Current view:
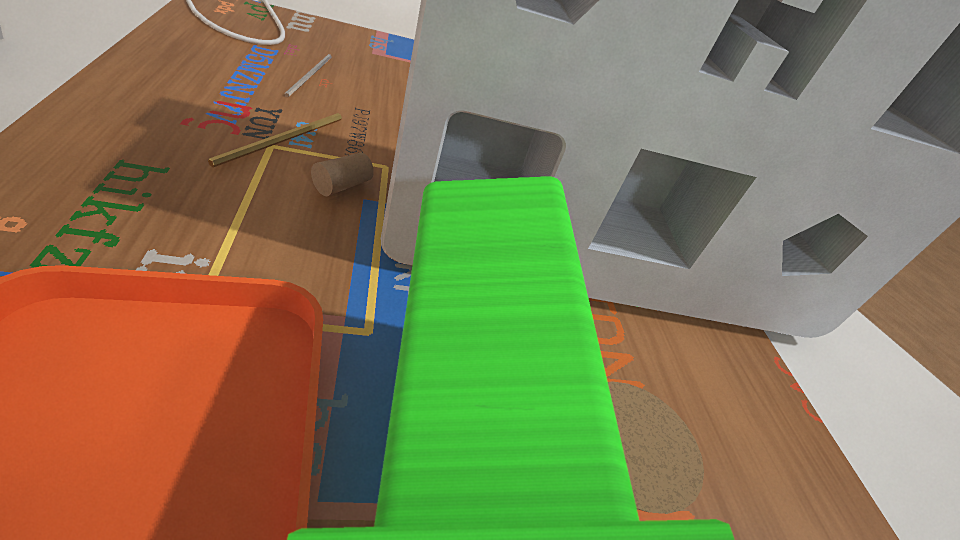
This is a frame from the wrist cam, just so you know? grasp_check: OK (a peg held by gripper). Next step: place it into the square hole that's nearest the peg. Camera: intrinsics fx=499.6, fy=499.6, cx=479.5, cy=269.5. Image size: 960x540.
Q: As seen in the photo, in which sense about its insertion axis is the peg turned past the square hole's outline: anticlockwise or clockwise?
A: anticlockwise

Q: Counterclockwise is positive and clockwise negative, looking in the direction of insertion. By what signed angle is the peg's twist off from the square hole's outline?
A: +18°

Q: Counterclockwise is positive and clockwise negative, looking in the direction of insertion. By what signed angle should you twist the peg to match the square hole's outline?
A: -18°

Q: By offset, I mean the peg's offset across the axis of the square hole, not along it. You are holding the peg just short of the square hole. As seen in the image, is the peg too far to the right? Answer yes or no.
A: No
